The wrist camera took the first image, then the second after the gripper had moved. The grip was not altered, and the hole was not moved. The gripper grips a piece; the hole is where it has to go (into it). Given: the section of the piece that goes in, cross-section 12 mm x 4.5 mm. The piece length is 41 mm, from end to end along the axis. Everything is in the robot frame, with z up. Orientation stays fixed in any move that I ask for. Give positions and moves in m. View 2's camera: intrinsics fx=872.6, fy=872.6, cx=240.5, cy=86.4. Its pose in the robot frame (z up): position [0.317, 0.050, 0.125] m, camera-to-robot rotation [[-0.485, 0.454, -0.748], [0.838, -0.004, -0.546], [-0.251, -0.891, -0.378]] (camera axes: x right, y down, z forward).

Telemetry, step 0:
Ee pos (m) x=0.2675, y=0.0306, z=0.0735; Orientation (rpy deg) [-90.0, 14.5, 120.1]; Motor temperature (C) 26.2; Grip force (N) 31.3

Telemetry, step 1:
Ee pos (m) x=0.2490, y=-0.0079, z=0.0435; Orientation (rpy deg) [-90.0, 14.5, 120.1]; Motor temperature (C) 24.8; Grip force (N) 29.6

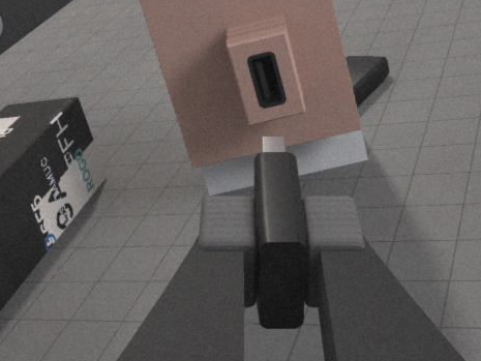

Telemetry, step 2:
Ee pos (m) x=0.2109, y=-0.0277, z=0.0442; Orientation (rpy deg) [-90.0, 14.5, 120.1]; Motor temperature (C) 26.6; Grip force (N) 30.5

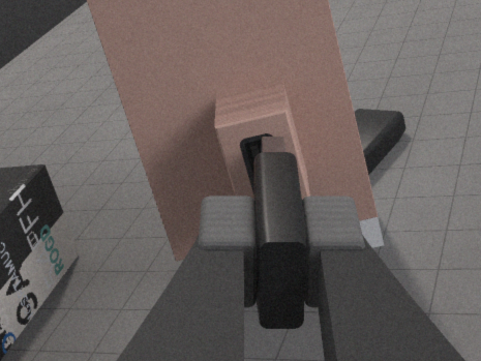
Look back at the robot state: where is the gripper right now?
x=0.2109, y=-0.0277, z=0.0442
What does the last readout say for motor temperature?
26.6 C
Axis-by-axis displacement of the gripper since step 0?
x=-0.0566, y=-0.0583, z=-0.0293
